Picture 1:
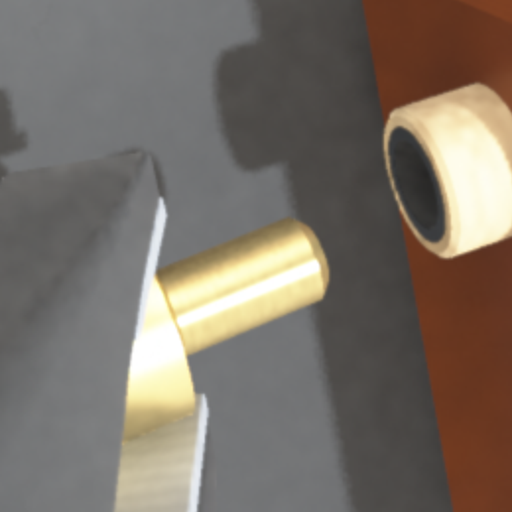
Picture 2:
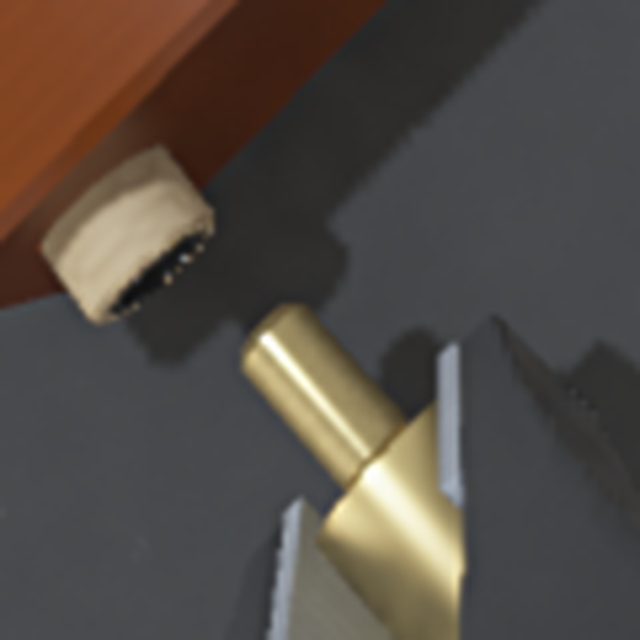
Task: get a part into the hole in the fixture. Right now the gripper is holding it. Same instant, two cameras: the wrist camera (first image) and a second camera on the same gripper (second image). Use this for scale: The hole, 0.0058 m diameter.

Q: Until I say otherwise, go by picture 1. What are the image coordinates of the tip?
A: (315, 253)
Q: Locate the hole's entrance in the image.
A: (416, 184)
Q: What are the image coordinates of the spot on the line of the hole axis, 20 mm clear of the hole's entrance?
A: (118, 282)
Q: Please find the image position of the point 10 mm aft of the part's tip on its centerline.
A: (170, 312)
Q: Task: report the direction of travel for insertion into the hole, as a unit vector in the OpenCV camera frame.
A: [0.93, -0.25, 0.27]
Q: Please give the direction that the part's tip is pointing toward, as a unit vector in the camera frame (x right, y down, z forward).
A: [0.92, -0.31, 0.25]
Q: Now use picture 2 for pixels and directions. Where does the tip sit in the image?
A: (265, 326)
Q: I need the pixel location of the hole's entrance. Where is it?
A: (157, 272)
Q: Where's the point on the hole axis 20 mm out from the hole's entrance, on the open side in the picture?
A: (356, 541)
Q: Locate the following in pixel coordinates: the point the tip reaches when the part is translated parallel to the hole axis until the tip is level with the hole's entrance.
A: (198, 237)
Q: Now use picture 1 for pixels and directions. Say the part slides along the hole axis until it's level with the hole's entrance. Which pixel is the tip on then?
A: (414, 219)
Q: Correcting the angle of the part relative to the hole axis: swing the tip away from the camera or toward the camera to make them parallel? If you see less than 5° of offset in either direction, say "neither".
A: neither
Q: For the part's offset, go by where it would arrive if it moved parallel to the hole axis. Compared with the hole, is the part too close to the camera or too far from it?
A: Too far
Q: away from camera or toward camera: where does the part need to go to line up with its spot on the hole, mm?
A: toward camera, 2.5 mm
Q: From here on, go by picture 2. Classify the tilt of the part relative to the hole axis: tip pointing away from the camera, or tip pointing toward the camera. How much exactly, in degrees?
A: 1° away
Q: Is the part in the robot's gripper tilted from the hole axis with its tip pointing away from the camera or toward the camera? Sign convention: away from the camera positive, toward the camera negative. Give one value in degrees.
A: +1
